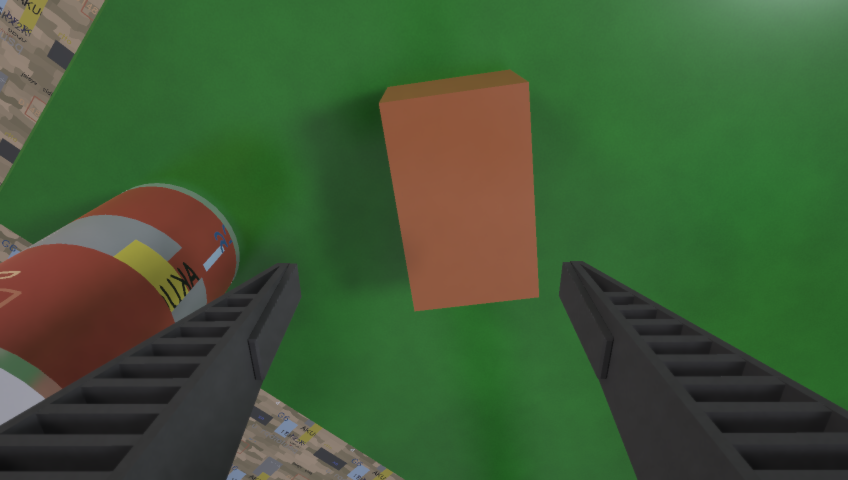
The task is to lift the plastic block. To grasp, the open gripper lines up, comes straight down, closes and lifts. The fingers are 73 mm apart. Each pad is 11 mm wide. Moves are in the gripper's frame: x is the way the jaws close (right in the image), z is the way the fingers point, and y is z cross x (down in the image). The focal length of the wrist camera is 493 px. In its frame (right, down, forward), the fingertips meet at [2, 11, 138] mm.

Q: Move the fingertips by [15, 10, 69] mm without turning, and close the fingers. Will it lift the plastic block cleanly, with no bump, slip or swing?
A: Yes.

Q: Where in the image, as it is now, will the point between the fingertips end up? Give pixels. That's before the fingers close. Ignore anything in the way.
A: [464, 219]

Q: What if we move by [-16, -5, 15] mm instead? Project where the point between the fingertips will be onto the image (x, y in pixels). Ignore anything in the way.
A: [377, 240]

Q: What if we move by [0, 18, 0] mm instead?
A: [429, 333]

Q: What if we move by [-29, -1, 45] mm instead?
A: [348, 216]

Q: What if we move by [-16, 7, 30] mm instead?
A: [383, 255]
